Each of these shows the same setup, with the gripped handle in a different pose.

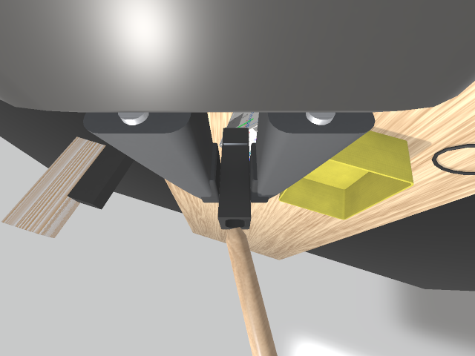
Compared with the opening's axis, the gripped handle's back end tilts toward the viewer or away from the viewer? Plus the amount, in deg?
14° away

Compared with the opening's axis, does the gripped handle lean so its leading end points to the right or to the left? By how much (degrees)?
15° left
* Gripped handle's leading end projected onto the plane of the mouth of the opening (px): (234, 224)

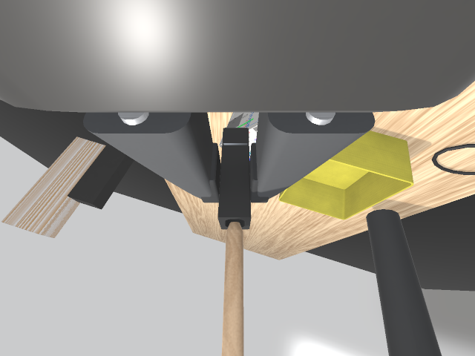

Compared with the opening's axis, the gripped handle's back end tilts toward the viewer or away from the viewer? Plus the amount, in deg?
0°

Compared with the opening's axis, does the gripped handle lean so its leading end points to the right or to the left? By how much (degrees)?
0°
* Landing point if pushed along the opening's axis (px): (234, 223)

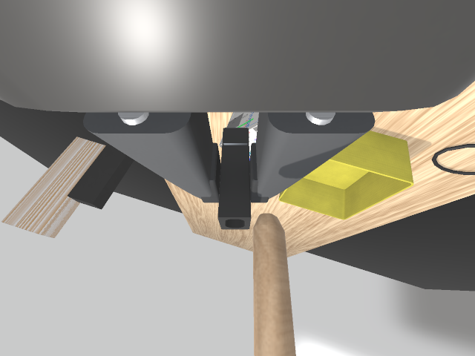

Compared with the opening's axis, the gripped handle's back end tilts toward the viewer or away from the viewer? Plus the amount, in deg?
1° toward

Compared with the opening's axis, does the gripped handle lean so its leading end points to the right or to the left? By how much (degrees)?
1° right
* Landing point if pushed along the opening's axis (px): (267, 198)

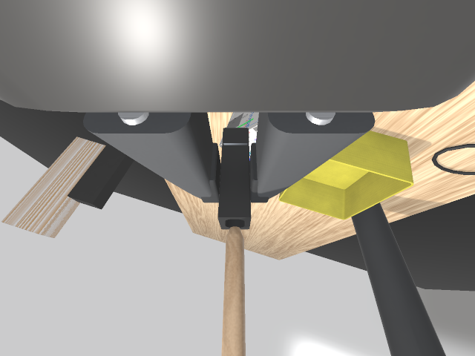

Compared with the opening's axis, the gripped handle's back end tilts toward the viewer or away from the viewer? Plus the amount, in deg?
5° toward

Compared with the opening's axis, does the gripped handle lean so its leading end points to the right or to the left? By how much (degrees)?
0°
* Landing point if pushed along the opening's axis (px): (235, 225)

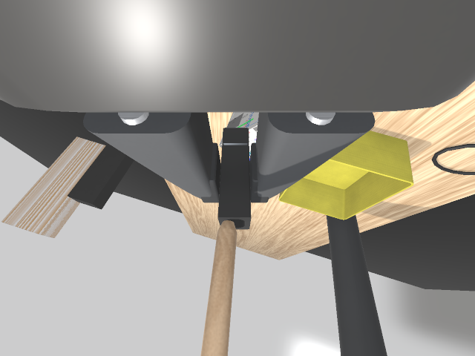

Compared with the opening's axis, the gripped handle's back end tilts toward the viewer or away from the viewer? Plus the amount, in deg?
5° toward

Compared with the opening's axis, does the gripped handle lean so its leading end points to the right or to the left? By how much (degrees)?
4° right
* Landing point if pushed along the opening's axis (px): (228, 215)

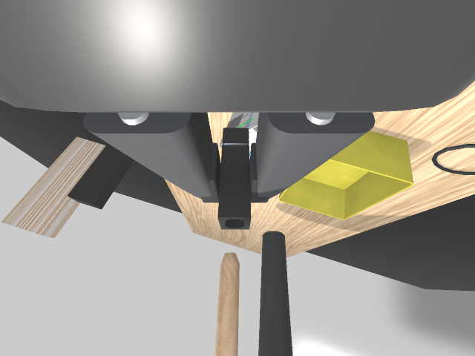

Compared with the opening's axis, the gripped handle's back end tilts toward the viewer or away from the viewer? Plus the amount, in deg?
1° away

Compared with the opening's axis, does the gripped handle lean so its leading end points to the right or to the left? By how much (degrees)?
1° right
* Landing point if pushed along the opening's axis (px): (230, 224)

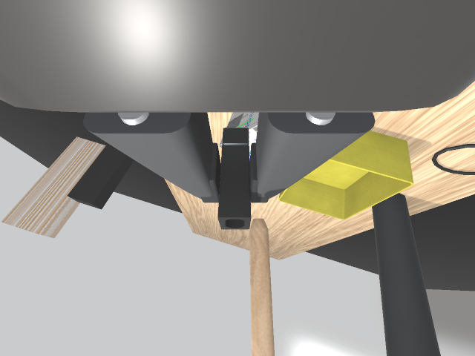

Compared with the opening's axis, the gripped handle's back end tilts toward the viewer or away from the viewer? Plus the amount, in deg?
8° away
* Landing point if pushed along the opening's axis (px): (258, 218)
